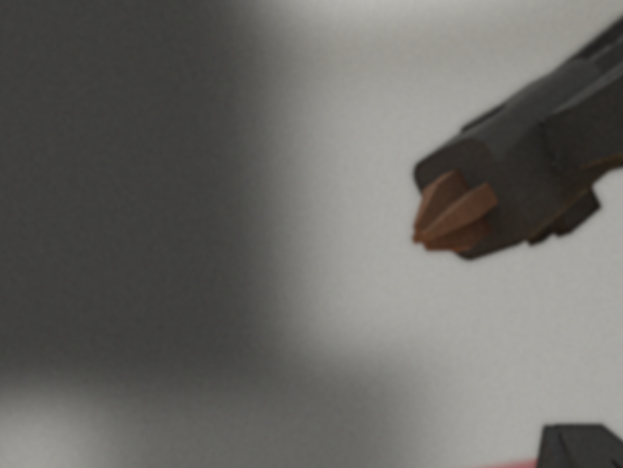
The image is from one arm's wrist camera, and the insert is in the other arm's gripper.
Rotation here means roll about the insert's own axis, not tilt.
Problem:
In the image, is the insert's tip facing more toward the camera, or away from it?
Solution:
Toward
